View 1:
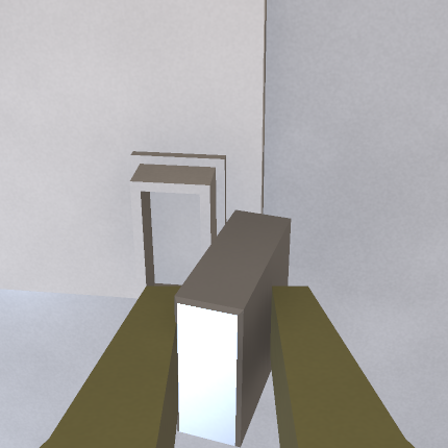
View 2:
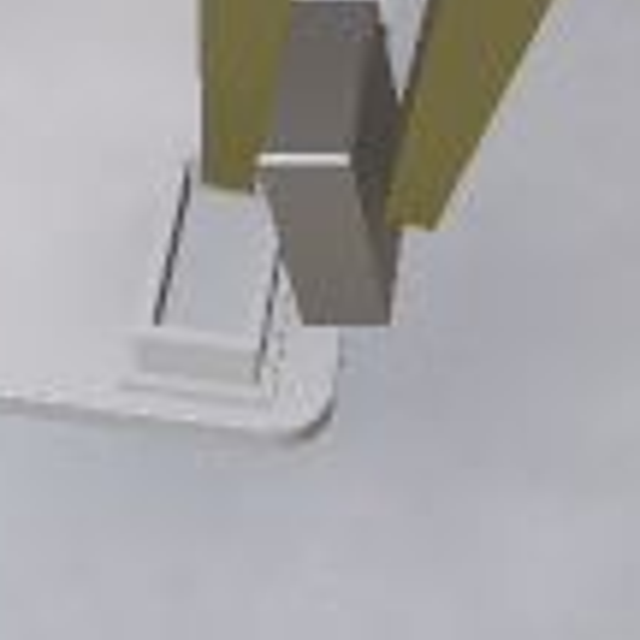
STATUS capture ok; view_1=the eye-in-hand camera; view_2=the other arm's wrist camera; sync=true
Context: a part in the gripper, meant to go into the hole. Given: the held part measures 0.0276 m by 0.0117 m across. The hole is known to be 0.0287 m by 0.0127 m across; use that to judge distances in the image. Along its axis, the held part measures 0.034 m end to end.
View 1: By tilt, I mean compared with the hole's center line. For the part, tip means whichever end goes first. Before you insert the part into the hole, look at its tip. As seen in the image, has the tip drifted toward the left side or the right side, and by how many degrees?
The right side, 11 degrees
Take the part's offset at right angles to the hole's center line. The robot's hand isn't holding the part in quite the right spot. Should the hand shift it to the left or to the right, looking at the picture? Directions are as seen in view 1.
It should shift it to the left.
